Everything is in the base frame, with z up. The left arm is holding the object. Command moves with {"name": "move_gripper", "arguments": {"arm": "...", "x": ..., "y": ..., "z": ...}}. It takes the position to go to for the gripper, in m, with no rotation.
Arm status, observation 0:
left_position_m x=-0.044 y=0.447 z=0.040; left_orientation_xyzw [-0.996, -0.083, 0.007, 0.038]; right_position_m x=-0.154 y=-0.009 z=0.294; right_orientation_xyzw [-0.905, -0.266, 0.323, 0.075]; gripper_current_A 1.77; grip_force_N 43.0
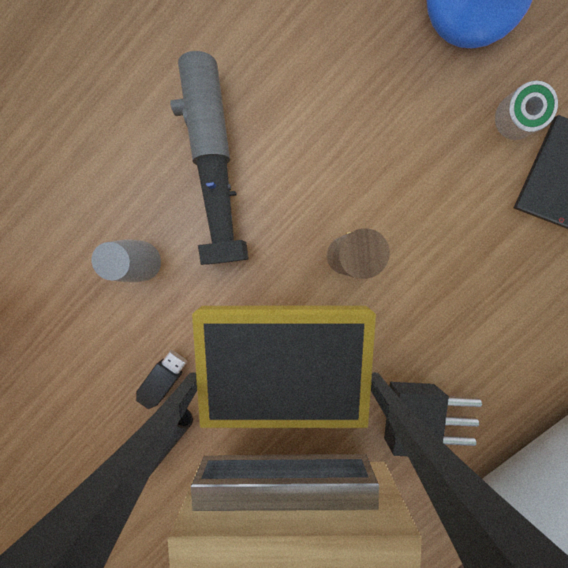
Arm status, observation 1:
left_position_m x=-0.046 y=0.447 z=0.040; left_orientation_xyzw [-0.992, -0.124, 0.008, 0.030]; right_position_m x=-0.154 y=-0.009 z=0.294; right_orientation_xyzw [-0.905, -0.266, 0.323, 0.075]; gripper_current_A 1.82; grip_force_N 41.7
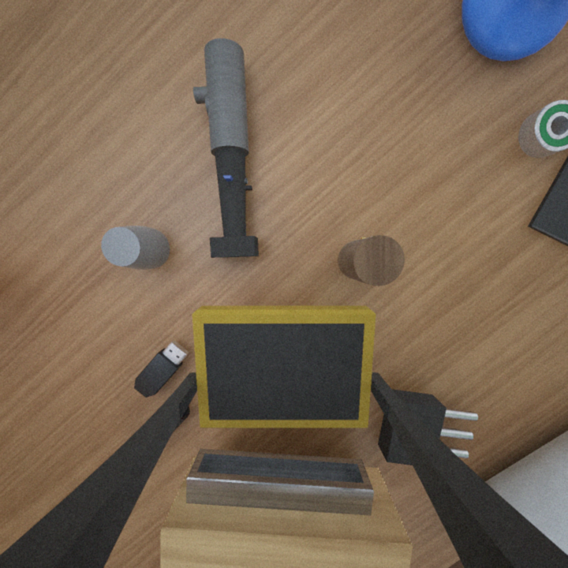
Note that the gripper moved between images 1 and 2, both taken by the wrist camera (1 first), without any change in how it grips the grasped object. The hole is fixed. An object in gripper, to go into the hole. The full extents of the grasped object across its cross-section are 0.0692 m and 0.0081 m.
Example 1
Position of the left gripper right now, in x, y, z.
x=-0.046 y=0.447 z=0.040
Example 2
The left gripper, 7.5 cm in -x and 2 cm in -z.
{"name": "move_gripper", "arguments": {"arm": "left", "x": -0.121, "y": 0.447, "z": 0.020}}
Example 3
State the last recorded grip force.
41.7 N
